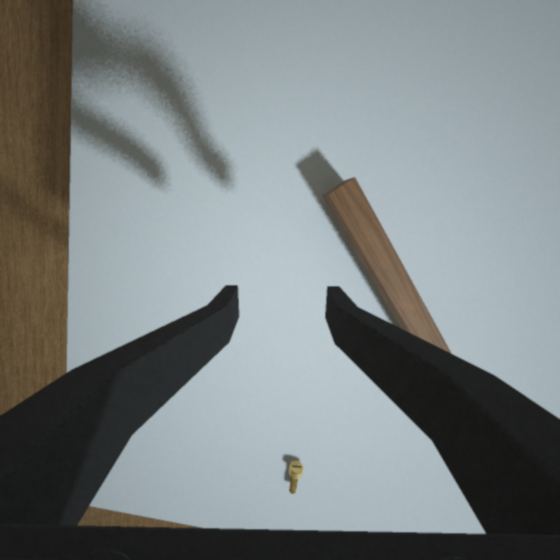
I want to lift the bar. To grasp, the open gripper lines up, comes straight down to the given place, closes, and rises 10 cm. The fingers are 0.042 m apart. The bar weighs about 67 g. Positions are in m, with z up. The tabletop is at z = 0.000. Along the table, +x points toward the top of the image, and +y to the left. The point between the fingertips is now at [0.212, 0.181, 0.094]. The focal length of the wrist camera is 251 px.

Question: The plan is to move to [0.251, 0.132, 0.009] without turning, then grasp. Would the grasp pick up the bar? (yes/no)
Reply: yes

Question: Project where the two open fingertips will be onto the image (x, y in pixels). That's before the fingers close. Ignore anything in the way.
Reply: [319, 211] and [375, 212]

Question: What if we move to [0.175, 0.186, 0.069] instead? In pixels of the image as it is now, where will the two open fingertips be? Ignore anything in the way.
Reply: [240, 341] and [307, 342]

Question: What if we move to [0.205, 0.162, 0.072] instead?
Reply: [278, 299] and [351, 300]
